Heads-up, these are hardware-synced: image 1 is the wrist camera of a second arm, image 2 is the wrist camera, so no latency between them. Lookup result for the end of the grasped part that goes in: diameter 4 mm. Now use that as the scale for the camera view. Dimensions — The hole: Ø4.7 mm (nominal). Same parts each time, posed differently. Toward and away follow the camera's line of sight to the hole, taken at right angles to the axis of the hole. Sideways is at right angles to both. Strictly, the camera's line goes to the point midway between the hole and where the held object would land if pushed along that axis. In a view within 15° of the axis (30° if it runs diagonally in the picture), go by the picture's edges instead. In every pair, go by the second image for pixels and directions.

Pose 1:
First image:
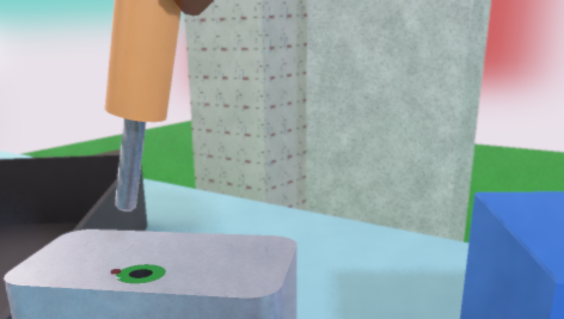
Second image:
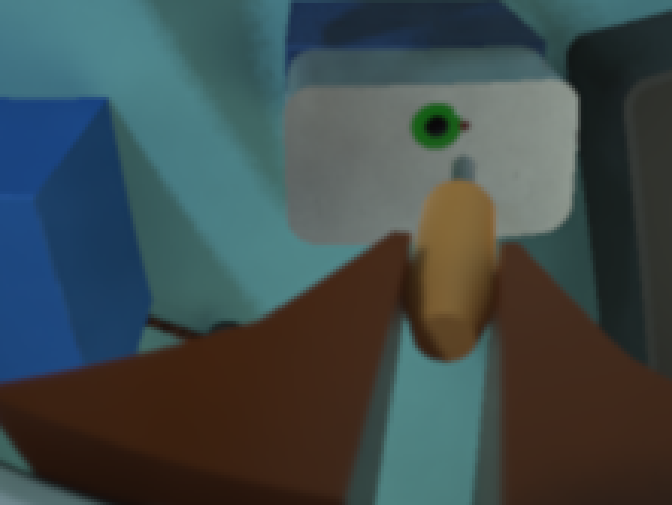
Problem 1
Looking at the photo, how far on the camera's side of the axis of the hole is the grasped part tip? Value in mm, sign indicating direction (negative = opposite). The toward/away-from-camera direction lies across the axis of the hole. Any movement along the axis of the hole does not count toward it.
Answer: -3.5
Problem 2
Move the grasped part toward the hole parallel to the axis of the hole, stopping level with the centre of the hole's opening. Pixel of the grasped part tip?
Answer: (451,138)

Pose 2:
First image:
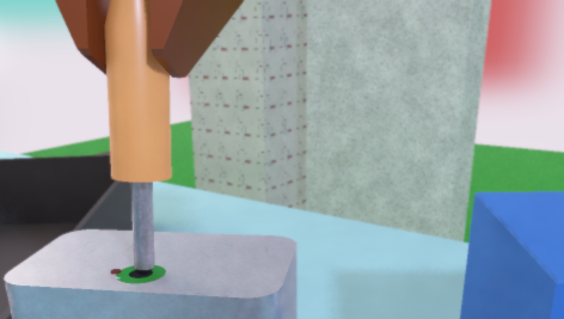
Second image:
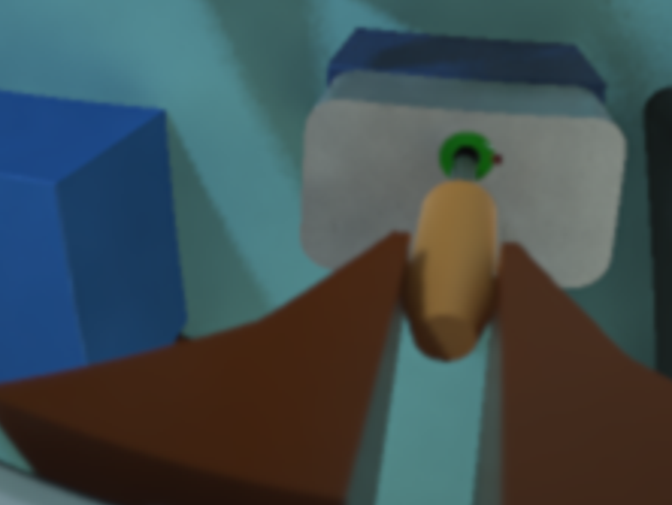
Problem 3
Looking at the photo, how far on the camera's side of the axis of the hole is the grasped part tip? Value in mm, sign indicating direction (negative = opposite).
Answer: -1.3
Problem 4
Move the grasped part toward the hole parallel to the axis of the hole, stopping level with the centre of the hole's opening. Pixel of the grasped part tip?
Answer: (464,164)

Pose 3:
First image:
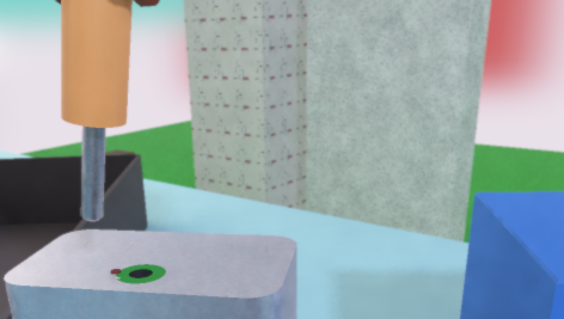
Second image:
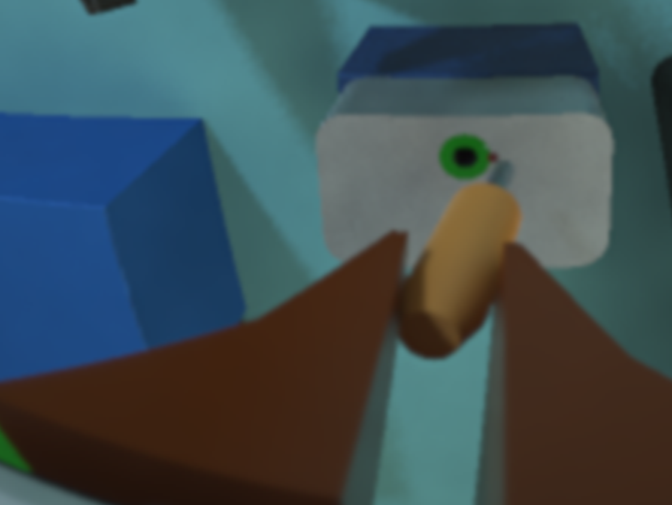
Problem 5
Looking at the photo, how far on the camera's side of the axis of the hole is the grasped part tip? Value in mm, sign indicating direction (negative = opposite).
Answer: 3.1
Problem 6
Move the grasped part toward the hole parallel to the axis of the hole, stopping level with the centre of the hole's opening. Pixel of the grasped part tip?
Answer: (504,143)

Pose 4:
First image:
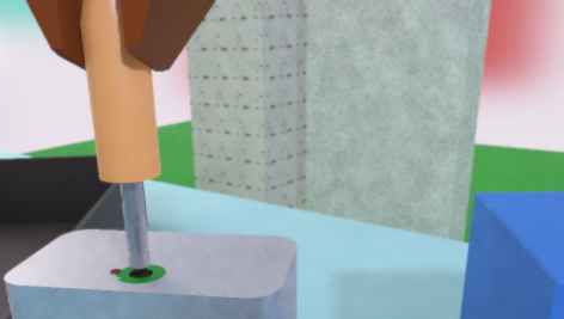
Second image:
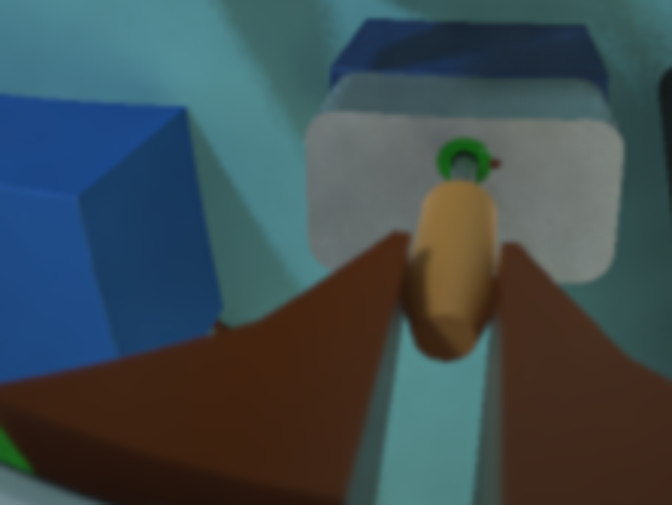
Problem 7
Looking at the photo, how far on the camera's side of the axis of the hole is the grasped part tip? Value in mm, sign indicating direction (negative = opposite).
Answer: 0.0
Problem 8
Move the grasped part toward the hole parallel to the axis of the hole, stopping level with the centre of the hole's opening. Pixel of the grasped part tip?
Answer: (464,162)
